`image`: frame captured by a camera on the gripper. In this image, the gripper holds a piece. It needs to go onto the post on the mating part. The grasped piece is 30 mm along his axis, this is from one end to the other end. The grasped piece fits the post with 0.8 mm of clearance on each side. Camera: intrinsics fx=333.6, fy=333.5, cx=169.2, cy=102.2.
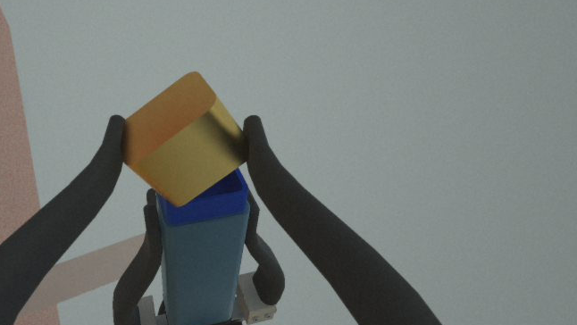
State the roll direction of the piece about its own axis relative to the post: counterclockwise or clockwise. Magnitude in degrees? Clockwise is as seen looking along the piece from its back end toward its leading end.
counterclockwise, 4°
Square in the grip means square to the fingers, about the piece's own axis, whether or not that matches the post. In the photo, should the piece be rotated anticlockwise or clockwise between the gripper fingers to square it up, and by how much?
It should be rotated 20° clockwise between the fingers.
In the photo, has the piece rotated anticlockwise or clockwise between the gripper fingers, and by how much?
It has rotated 20° anticlockwise between the fingers.
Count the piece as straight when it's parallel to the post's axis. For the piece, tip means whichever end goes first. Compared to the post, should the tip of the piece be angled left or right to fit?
Left.
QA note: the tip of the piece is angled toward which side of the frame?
Right
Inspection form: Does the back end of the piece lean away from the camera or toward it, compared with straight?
The back end leans 10° toward the camera.
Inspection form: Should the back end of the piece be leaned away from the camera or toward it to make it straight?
The back end should be leaned 10° away from the camera.
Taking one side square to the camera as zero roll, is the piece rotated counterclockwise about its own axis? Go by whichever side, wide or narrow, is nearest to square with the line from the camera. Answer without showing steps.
no
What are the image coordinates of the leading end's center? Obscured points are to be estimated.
(203, 160)
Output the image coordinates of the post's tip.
(202, 178)
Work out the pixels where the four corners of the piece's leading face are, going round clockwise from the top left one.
(158, 166), (229, 115), (259, 153), (173, 212)
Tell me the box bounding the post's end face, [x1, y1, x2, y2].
[157, 154, 251, 207]
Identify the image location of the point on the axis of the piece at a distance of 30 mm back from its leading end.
(163, 115)
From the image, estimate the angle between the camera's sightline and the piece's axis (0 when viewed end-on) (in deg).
46°
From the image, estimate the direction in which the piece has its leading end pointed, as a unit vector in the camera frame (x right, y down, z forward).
[0.55, 0.64, 0.54]
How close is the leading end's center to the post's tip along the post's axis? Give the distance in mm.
11 mm
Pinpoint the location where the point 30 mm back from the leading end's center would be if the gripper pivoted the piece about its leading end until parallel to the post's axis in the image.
(206, 100)
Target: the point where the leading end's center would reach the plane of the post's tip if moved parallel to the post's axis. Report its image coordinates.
(202, 179)
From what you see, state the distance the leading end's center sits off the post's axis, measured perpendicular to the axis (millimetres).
0 mm
